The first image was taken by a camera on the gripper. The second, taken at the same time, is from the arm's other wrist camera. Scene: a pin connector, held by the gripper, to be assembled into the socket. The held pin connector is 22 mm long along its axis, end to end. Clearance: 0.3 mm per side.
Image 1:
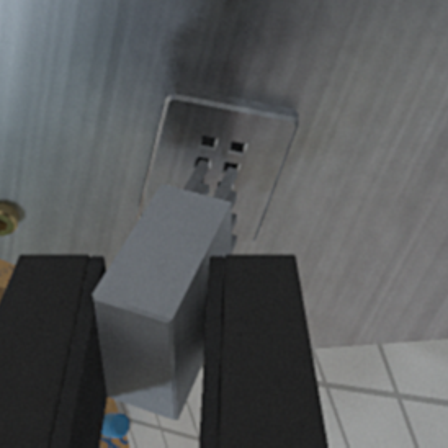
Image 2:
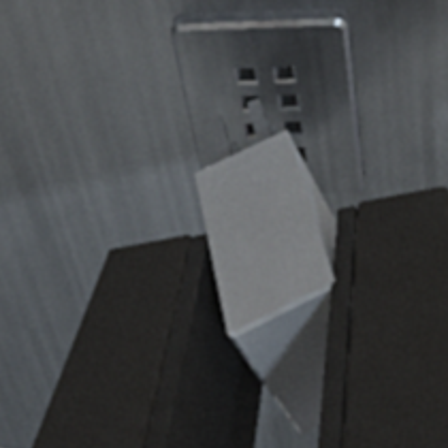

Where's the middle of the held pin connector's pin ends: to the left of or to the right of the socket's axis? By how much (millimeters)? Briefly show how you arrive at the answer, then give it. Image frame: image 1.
Tip at (219, 201), socket at (213, 175)
Gap along the axis ≈ 3.9 mm
Pushed straight in, it lands at (221, 176)
Its miss has a component of 7.4 px right
Scale that way ≈ 8.22 px/mm
Offset = 7.4 / 8.22 = 0.9 mm
Answer: Right, 0.9 mm

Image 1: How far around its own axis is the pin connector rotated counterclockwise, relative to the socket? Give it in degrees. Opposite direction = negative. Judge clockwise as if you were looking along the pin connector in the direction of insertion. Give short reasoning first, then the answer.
Across its tip, its midline runs from (201, 197) to (237, 206)
Matched to the socket, that would run from (201, 193) to (236, 209)
So it's rolled about 14° counterclockwise
Answer: 14

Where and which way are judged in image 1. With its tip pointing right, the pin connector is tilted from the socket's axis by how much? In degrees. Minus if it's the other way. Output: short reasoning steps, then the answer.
Tip at (219, 201)
20 mm back along its center line: (144, 344)
If it were straight, that would be at (208, 363)
The difference has a component of 65.2 px left
At about 10.36 px/mm, that's 65.2 / 10.36 = 6.3 mm
Its rear end leans asin(6.3 / 20) = 18° that way, so its tip points right
Answer: 18

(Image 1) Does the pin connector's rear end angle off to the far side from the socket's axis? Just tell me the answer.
No
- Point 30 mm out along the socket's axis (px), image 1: (193, 427)
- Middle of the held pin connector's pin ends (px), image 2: (257, 150)
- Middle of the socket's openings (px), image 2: (271, 116)
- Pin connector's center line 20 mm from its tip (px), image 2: (311, 341)
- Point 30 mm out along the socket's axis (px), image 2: (224, 442)
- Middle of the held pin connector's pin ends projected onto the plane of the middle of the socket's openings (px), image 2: (262, 117)

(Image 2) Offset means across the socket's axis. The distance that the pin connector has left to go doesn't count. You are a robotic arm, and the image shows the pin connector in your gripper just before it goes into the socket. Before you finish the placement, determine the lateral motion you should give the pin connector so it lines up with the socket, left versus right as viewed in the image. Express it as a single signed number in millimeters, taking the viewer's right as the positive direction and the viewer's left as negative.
+0.9 mm

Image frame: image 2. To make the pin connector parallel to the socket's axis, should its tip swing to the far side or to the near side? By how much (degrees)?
Near side, 5°
